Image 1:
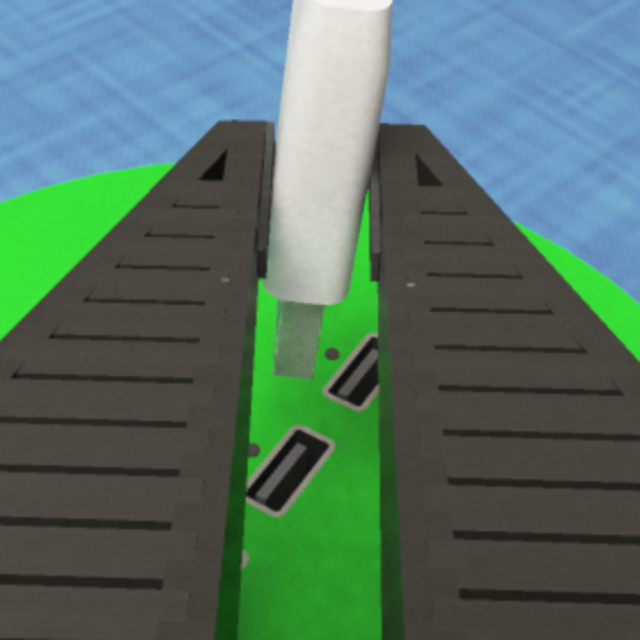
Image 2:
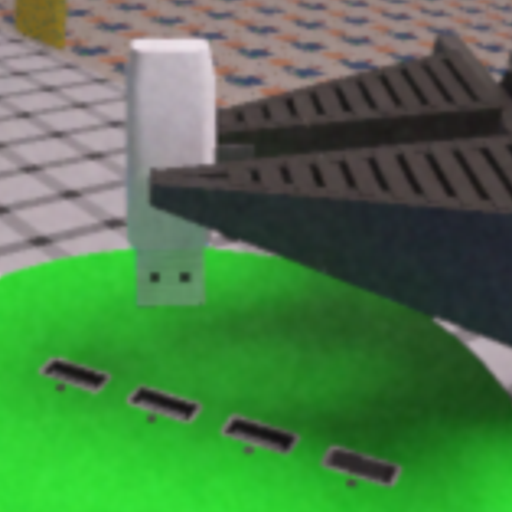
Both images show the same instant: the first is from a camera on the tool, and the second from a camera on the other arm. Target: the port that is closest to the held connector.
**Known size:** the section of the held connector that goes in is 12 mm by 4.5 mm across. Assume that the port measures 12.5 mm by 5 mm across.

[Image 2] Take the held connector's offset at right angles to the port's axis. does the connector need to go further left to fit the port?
yes

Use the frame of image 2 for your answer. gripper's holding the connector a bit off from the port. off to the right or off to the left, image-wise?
to the right

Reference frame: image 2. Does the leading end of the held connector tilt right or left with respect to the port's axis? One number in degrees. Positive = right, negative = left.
1

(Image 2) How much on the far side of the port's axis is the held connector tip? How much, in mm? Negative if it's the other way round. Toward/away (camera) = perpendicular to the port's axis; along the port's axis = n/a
0.2

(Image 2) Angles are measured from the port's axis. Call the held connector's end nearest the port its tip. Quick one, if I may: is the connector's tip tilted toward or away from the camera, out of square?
Toward

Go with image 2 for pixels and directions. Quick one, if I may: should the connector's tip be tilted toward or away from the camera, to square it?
Away

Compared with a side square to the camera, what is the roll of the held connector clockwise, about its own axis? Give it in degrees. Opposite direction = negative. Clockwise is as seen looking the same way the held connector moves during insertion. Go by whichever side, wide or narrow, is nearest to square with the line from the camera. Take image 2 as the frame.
-3

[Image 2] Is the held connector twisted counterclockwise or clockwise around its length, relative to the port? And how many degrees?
30 degrees counterclockwise
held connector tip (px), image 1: x=294, y=340
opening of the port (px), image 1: x=288, y=469
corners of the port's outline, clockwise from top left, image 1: x=297, y=428, x=331, y=445, x=278, y=513, x=243, y=495
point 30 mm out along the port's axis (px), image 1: x=294, y=290
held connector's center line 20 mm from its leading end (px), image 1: x=314, y=201
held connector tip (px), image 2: x=169, y=300
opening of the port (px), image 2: x=164, y=403
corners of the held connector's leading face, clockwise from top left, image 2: x=135, y=295, x=201, y=293, x=203, y=305, x=135, y=307
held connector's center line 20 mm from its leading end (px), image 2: x=169, y=195
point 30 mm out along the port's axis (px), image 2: x=166, y=267
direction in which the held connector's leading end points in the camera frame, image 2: [-0.02, 0.89, 0.45]
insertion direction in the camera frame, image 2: [-0.04, 0.85, 0.52]
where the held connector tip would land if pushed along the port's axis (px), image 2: x=167, y=403
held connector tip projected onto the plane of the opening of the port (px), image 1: x=289, y=473
